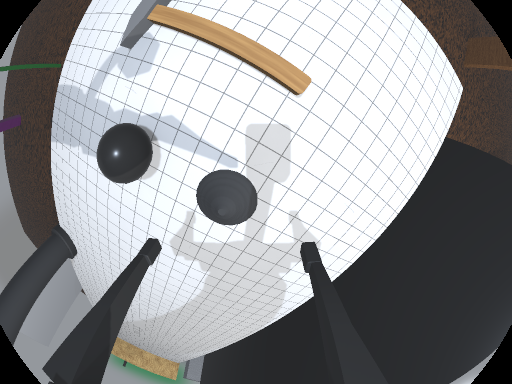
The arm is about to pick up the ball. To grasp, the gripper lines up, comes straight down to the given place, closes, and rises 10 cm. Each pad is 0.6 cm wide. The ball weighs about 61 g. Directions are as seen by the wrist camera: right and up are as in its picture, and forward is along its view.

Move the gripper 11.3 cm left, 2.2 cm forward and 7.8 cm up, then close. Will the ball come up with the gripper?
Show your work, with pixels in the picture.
Open fingertips: (88, 151) and (151, 138)
Their height above the table: 3.5 cm
Way in: clear.
The fingers overlap it by 2.2 cm from their tips.
Width at the pads: 5.3 cm
Once gripped, the pads press on it about 20° from head-on.
Weight: about 61 g
Center of mass: (124, 153), 1.0 cm horizontally from the middle of where it's gripped
The pads can hold that.
Answer: Yes.

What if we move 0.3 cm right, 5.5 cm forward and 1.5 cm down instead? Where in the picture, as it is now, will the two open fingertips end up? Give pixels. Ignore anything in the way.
(192, 243) and (288, 244)

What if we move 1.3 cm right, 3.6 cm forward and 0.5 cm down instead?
(195, 239) and (305, 239)

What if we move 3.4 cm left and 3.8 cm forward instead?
(149, 229) and (246, 234)

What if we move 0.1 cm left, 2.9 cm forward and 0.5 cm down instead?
(177, 240) and (290, 242)

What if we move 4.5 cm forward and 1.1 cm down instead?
(185, 242) and (287, 244)

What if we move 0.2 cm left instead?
(157, 243) and (297, 247)

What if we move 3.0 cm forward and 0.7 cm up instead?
(177, 226) and (291, 227)

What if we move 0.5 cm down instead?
(161, 251) and (300, 256)
